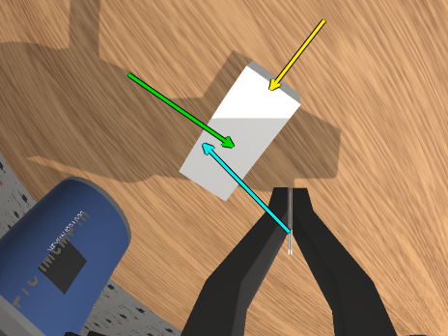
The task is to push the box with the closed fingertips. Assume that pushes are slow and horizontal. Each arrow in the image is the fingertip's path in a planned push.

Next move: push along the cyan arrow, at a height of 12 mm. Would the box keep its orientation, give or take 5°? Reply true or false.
false
